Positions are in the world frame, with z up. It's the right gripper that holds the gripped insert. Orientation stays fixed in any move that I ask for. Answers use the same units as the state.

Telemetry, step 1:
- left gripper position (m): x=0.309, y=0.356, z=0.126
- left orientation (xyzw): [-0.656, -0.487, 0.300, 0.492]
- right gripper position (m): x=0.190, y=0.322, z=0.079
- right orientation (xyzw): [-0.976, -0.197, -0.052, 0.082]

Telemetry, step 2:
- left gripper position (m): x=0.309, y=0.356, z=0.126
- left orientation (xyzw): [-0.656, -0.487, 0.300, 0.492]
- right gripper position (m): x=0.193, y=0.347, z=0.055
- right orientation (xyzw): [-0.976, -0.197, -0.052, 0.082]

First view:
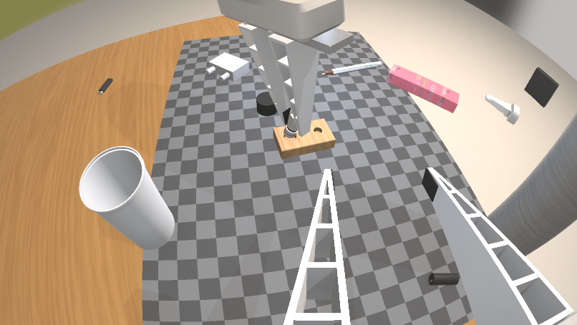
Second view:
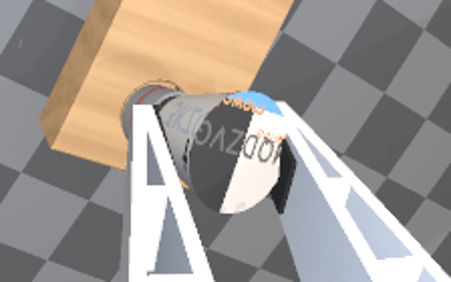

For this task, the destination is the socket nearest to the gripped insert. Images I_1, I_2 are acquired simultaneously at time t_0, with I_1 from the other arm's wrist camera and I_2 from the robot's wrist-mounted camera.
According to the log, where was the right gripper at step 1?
x=0.190, y=0.322, z=0.079
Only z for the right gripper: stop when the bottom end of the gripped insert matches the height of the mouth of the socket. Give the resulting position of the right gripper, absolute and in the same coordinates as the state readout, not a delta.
x=0.193, y=0.347, z=0.053
